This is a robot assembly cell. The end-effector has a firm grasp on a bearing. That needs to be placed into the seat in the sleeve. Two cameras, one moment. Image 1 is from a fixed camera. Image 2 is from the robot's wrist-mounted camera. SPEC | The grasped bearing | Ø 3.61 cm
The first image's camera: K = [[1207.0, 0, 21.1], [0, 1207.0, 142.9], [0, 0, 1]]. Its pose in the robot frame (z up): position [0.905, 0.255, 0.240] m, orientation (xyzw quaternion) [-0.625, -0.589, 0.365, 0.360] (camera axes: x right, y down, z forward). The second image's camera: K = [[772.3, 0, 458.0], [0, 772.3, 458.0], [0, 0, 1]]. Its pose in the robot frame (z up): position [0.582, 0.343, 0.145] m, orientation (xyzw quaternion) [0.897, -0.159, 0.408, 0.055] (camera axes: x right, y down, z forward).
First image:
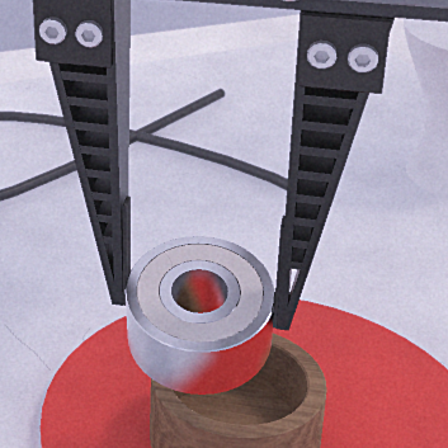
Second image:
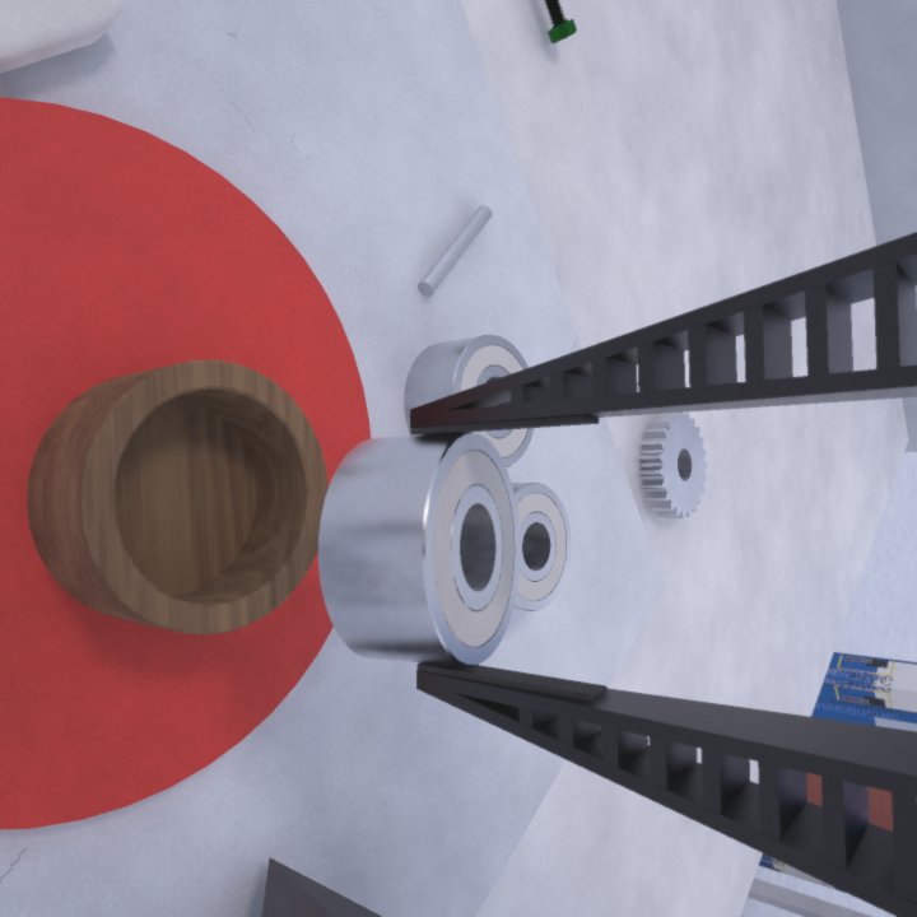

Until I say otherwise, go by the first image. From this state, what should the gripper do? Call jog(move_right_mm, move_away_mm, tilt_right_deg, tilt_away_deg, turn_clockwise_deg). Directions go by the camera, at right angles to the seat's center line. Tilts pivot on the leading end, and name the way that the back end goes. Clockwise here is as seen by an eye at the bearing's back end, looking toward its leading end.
jog(10.6, 13.8, 1, 16, 0)
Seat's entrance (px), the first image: (238, 377)
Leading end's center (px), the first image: (199, 334)
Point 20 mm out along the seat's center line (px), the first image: (242, 317)
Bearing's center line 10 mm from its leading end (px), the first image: (199, 309)
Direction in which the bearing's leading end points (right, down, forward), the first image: [0.09, 0.72, 0.69]
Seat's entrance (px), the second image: (222, 496)
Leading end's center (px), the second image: (383, 546)
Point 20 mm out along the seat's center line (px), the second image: (293, 496)
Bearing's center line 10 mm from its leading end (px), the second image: (436, 547)
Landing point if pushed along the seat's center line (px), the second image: (295, 541)
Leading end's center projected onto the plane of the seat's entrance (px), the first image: (195, 407)
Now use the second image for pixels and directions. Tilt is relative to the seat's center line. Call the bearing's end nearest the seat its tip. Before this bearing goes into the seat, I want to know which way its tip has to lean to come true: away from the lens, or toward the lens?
Away from the lens
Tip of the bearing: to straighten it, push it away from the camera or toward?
Away
